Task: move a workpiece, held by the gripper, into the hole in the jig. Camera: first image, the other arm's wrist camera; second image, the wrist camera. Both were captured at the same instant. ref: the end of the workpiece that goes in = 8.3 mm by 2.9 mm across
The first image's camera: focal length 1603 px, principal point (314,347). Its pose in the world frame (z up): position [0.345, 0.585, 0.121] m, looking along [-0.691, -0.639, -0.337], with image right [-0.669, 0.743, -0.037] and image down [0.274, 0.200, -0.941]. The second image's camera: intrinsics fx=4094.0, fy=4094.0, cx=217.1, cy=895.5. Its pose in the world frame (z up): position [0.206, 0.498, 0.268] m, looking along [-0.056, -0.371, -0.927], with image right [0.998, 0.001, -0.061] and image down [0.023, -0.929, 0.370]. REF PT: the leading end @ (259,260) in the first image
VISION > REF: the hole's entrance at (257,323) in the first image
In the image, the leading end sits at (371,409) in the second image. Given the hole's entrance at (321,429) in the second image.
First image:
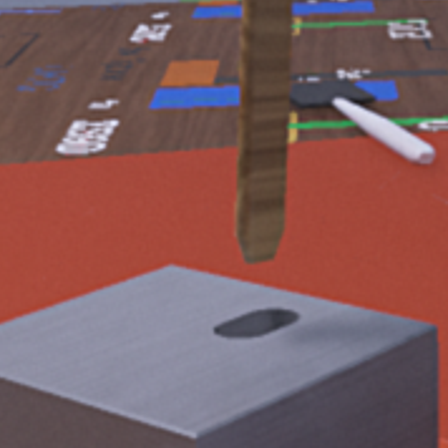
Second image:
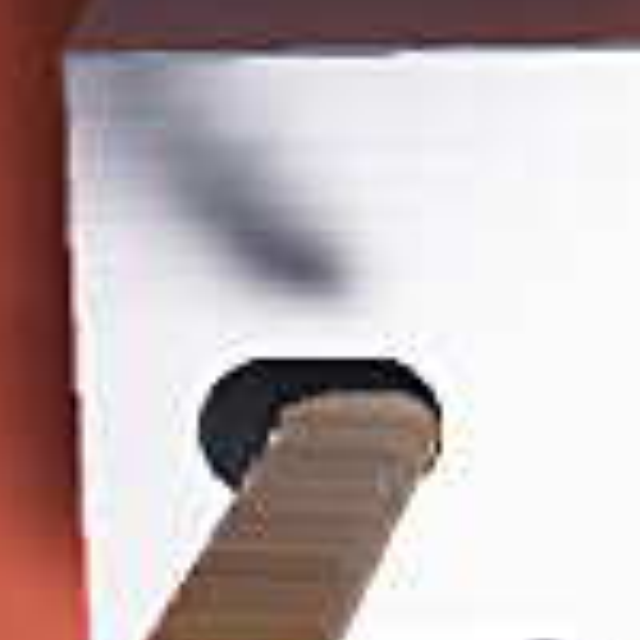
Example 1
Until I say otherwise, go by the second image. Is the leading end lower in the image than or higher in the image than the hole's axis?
Higher

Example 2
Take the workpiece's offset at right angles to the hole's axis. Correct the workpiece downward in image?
Yes

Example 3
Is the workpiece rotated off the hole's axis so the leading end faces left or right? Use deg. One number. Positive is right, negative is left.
6

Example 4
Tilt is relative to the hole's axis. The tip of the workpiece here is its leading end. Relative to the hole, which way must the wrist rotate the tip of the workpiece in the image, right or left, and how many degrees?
Left, 6 degrees

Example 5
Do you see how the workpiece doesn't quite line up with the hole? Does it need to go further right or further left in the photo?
It needs to go further left.
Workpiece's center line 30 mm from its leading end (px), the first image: (266,29)
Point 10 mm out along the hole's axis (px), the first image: (253,253)
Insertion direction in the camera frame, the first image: [0.04, 0.94, 0.34]
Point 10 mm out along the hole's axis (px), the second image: (313,479)
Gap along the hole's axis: 10 mm
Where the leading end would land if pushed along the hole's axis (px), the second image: (376,360)
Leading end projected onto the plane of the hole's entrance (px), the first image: (263,334)

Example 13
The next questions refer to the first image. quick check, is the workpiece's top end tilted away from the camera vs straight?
yes

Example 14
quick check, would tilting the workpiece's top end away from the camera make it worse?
yes
